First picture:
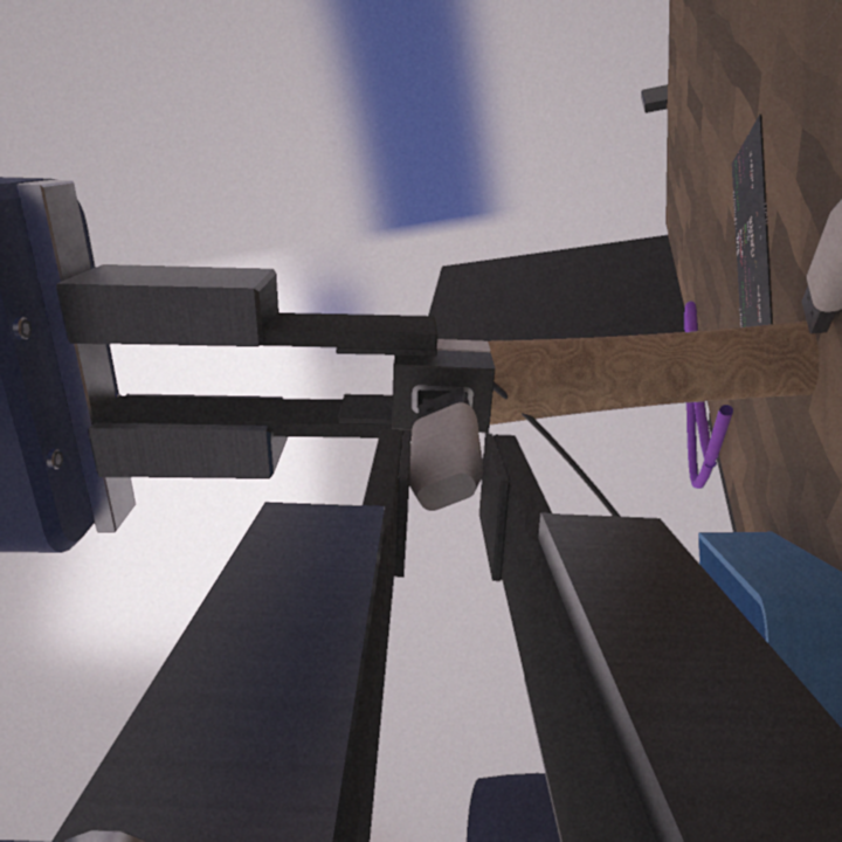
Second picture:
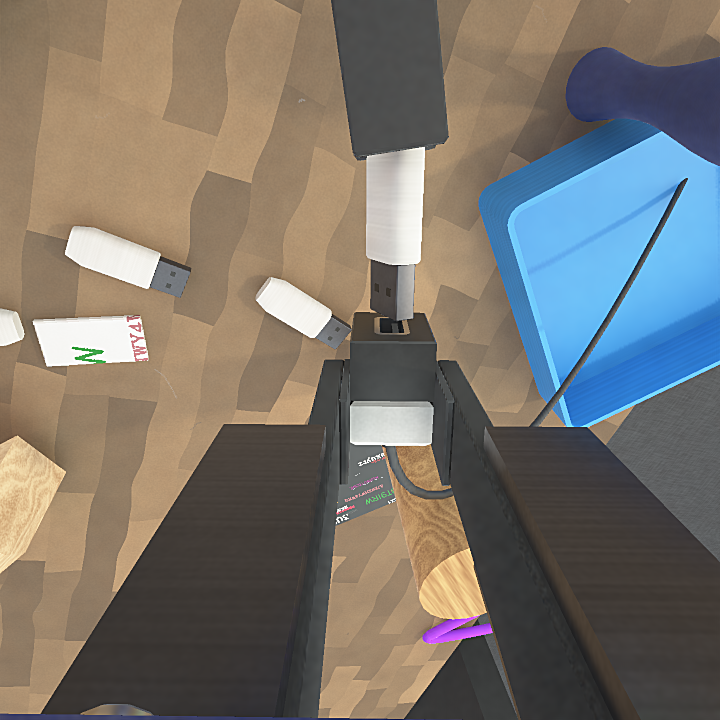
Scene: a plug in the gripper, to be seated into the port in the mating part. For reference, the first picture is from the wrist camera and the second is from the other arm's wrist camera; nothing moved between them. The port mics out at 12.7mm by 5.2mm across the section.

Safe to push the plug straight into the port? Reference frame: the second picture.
No. Roll the plug 28° clockwise, as seen from its rear end. Then guide it straight in.

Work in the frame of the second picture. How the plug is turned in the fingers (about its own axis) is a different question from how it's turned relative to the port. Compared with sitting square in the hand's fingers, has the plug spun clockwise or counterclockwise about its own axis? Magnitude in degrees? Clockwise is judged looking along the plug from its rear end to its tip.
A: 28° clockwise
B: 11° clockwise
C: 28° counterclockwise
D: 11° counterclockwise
C

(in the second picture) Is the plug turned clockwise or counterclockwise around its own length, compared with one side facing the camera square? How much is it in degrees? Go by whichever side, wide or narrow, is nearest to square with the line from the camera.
30° counterclockwise
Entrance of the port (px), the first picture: (442, 400)
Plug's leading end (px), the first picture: (443, 403)
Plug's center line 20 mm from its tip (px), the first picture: (444, 439)
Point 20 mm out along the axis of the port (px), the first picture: (443, 435)
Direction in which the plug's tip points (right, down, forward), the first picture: [0.02, -0.42, 0.91]
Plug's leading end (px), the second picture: (390, 314)
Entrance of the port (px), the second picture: (391, 325)
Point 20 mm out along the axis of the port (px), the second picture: (393, 233)
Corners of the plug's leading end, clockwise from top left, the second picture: (369, 309), (386, 307), (413, 319), (395, 321)
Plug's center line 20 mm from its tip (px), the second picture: (393, 221)
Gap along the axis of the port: 2.5 mm
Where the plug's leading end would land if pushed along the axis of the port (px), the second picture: (390, 325)
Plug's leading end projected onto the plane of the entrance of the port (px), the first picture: (443, 399)

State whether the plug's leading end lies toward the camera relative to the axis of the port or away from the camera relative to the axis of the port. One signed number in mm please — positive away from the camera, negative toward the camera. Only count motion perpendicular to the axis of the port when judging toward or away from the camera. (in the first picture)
-0.1
